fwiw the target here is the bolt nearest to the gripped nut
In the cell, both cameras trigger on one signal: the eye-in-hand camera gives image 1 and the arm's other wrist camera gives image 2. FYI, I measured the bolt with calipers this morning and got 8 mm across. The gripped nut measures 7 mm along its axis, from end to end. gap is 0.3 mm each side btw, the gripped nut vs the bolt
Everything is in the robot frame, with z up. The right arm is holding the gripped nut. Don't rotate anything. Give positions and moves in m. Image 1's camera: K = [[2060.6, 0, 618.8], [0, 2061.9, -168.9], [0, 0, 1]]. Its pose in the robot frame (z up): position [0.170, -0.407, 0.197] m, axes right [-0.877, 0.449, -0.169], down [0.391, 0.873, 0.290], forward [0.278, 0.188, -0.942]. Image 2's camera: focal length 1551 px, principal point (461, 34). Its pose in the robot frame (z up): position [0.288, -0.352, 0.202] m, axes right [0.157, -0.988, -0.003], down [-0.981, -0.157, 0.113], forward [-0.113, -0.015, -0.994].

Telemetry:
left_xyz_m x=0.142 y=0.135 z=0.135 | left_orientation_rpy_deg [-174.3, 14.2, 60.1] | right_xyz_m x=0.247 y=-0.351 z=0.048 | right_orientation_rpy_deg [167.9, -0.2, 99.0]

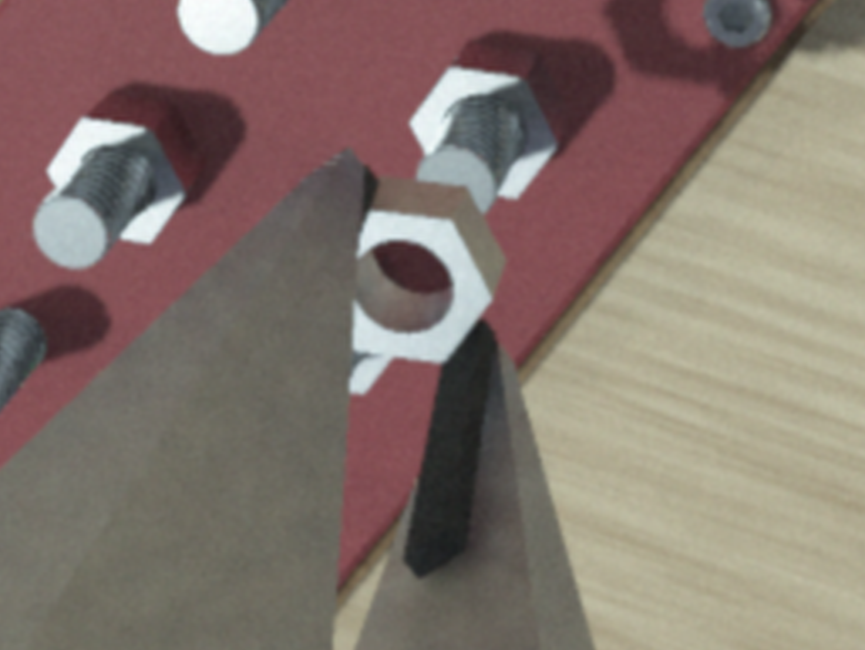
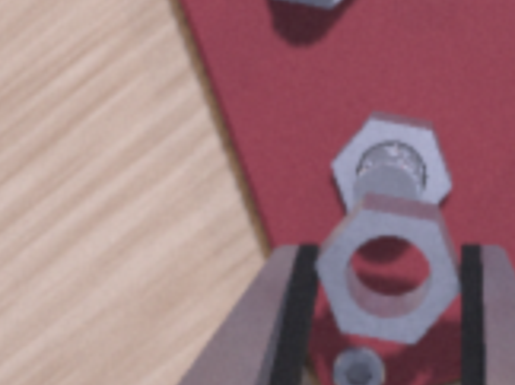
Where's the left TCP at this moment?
x=0.142 y=0.135 z=0.135
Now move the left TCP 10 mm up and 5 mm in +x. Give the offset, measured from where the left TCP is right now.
x=0.005 y=0.000 z=0.010
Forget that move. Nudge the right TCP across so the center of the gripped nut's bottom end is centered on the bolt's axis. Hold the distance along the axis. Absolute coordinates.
x=0.249 y=-0.349 z=0.048
